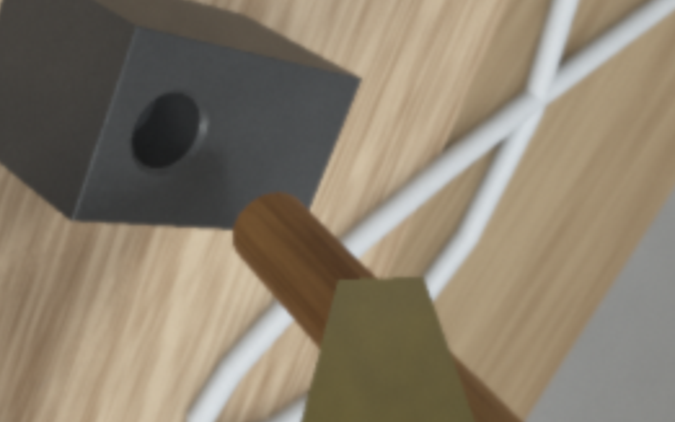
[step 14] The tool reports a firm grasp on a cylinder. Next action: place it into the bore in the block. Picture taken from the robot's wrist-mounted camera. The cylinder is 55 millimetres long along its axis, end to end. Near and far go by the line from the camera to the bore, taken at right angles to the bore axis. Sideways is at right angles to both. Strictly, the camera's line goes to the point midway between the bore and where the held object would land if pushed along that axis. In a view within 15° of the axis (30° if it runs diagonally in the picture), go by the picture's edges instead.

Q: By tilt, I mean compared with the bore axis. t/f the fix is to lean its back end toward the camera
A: false
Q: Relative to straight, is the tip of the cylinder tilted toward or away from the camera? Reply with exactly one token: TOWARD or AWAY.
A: AWAY
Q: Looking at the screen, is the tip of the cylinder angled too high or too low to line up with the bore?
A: Too high
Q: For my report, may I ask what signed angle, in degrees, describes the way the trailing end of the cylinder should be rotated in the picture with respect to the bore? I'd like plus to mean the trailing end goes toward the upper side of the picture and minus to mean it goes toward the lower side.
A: +8°
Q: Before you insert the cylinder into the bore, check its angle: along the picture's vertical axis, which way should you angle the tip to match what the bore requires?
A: Down
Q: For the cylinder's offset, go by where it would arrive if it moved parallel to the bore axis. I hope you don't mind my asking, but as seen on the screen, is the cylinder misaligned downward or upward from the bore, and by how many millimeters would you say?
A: Downward, 3.3 mm
